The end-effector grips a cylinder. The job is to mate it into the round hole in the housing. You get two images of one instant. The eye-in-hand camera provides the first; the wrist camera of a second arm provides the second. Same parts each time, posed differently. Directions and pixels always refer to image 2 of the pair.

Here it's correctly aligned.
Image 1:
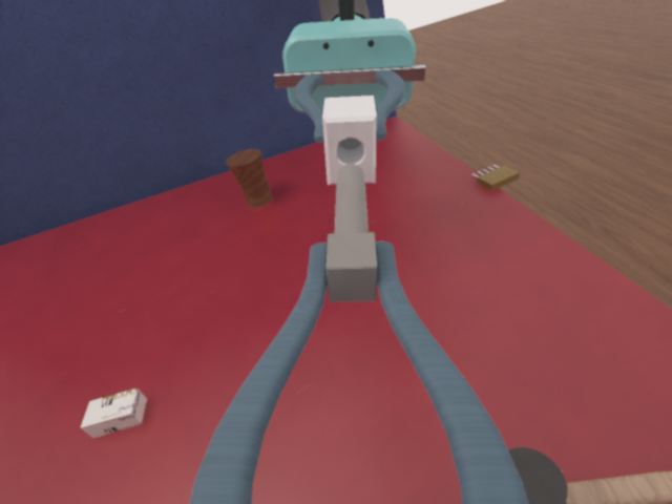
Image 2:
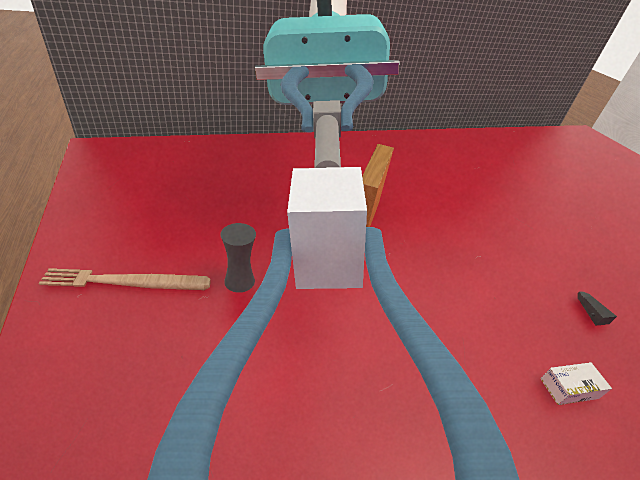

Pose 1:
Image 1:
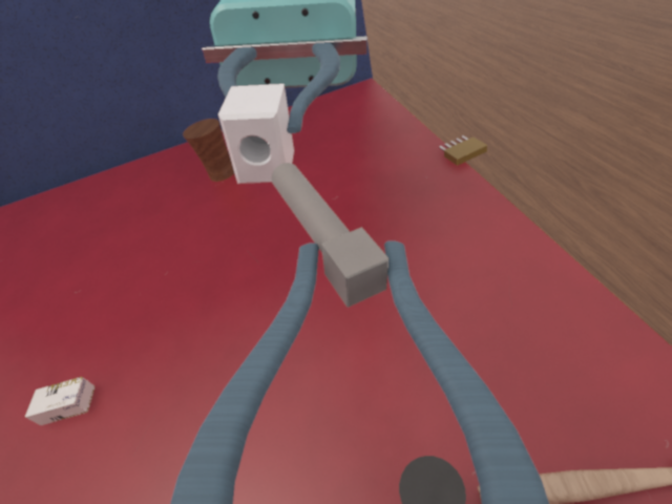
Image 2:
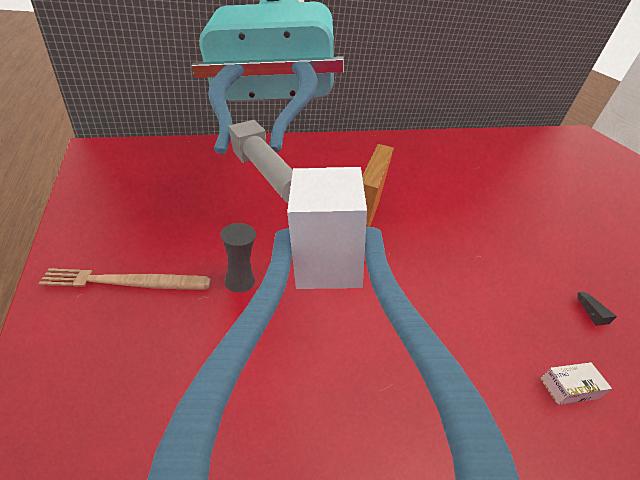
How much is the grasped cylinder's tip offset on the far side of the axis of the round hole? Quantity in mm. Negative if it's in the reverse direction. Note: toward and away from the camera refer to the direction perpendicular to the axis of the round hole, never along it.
5.5
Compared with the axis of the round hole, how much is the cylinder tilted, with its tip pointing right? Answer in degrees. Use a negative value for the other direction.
28
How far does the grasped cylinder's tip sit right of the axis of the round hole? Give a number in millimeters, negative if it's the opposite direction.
-15.3
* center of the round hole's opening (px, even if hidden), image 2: [327, 202]
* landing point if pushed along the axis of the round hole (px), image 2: [292, 211]
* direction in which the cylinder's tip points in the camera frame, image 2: [0.46, 0.55, -0.69]

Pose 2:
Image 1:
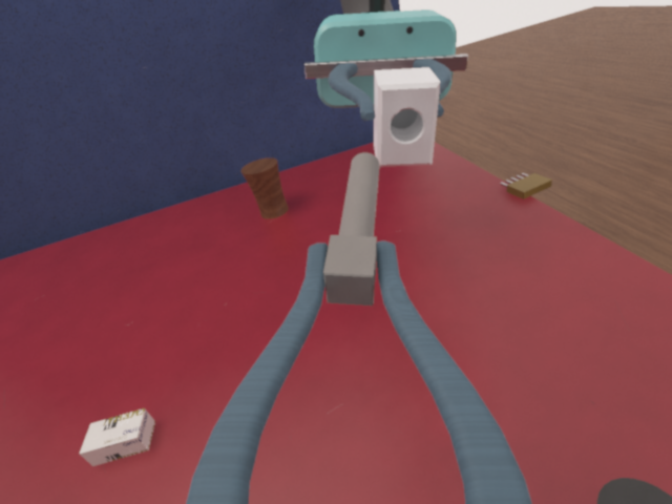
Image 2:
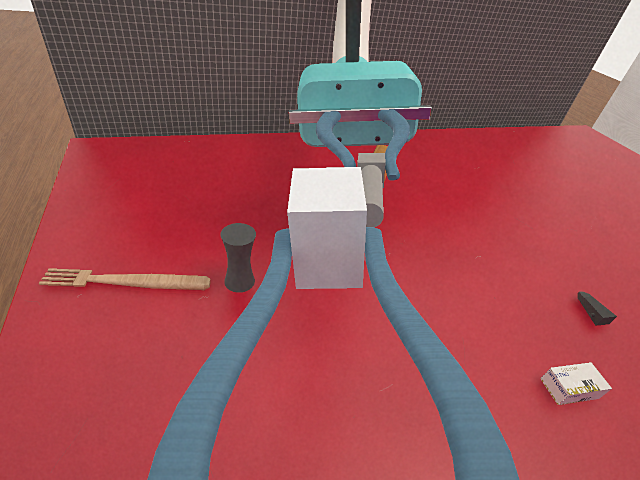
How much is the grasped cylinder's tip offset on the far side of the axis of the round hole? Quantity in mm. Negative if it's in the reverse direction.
15.8
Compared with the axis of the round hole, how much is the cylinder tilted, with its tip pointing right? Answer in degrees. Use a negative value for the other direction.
-5
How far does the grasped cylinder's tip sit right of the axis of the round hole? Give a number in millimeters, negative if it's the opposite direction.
18.2
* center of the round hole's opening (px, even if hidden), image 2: [327, 202]
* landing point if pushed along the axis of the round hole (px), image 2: [371, 227]
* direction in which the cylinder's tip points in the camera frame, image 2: [-0.13, 0.50, -0.86]

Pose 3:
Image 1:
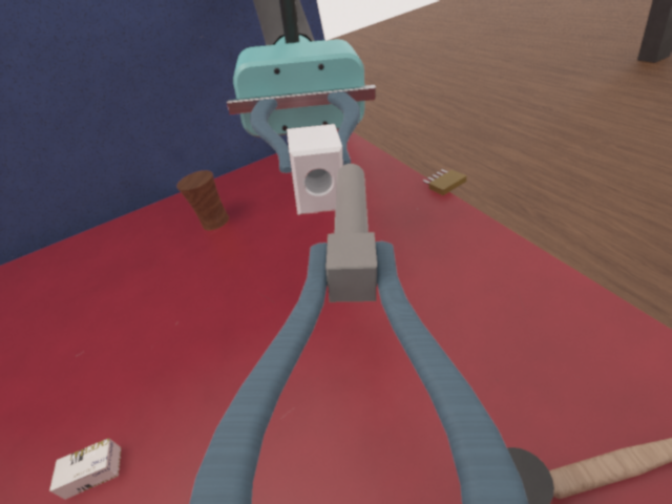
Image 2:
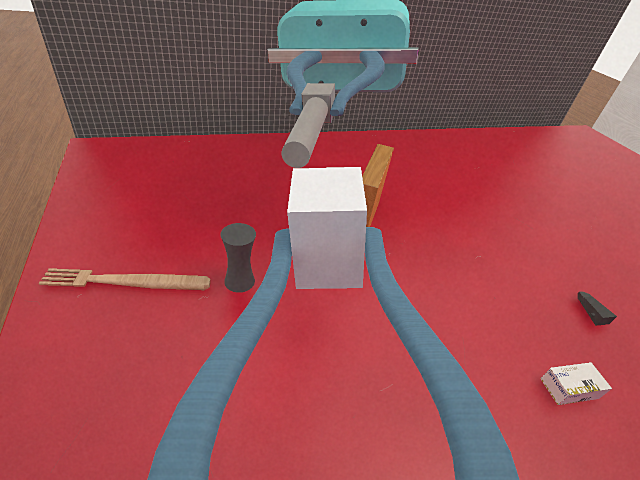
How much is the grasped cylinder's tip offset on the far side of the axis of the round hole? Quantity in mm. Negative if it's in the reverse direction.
-11.2
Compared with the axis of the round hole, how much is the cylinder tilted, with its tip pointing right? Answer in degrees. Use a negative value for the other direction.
-9
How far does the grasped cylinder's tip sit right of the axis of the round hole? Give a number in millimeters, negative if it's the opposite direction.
-15.5
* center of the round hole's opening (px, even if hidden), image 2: [327, 202]
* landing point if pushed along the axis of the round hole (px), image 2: [292, 178]
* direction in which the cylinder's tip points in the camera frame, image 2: [-0.17, 0.64, -0.75]
